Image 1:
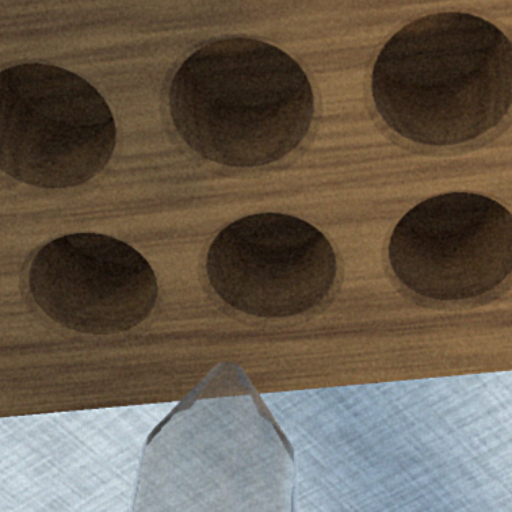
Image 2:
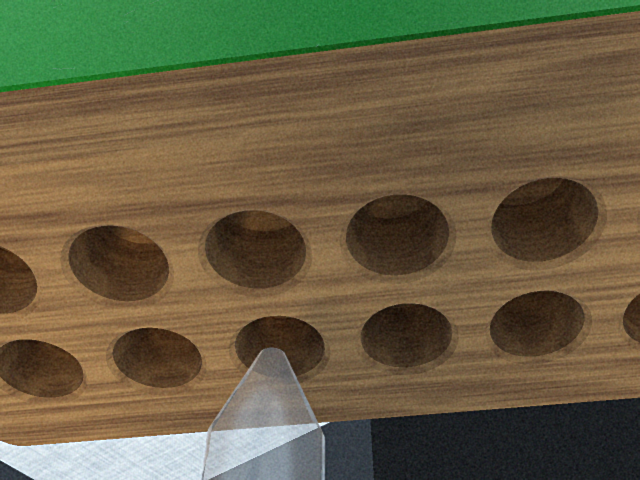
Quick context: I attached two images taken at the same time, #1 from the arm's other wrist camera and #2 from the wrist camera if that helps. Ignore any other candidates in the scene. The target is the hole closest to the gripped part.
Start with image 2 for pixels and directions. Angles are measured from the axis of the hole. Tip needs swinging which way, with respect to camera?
Away from the camera.

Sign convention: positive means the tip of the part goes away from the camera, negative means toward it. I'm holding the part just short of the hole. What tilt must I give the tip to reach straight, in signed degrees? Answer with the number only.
4.1

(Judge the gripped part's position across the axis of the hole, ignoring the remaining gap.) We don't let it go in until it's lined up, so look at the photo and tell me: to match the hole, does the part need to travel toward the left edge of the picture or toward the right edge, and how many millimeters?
Toward the left edge, 5 mm

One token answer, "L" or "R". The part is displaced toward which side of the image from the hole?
R

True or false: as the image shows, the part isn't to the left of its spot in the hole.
True

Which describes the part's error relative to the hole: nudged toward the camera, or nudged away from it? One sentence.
It's nudged away from the camera.

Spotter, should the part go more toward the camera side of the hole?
Yes

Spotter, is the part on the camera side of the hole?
No
